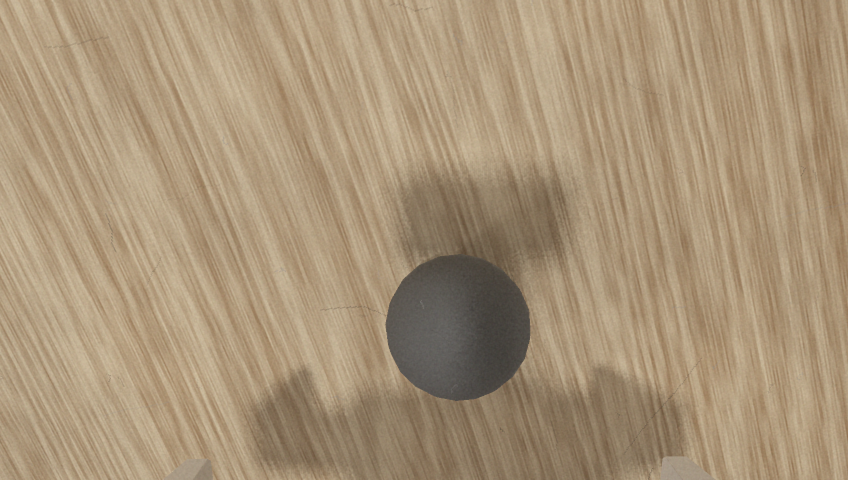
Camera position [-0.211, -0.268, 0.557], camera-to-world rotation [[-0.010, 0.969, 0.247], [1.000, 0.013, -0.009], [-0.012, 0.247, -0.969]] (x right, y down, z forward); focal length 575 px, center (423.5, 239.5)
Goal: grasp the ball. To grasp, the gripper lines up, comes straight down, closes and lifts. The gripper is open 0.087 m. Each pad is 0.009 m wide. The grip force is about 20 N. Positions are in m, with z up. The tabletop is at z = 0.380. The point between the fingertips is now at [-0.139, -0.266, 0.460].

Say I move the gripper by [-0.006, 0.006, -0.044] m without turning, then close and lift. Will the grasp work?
No

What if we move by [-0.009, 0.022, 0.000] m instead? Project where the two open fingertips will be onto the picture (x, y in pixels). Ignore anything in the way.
[324, 435] and [784, 433]

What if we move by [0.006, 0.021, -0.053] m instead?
[355, 377] and [660, 375]

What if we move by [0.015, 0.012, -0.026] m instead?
[305, 462] and [663, 460]

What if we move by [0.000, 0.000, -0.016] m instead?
[239, 429] and [632, 427]
